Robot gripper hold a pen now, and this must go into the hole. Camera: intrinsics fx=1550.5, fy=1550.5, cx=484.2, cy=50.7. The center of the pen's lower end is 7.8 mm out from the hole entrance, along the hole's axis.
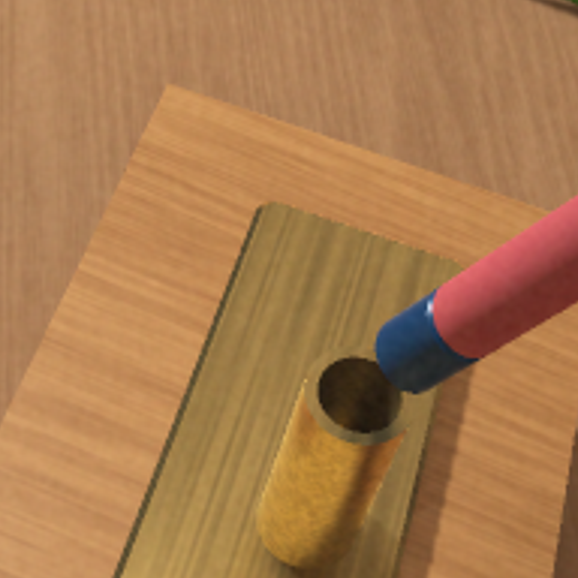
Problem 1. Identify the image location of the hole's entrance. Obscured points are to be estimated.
(360, 394)
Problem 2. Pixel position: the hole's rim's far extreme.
(374, 361)
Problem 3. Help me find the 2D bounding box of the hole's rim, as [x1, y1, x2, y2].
[317, 357, 402, 433]
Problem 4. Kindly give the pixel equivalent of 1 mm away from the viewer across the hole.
8.1
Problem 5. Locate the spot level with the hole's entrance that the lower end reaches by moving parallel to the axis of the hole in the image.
(385, 400)
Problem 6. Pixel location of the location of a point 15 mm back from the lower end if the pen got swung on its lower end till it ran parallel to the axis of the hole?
(442, 269)
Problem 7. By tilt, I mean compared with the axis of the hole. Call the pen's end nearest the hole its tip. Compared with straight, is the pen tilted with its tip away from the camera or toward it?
It's tilted with its tip away from the camera.
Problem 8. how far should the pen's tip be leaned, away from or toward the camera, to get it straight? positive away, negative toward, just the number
-3°
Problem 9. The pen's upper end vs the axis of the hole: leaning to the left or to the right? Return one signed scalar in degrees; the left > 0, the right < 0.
-21
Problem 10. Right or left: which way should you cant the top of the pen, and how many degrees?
Left, 21 degrees
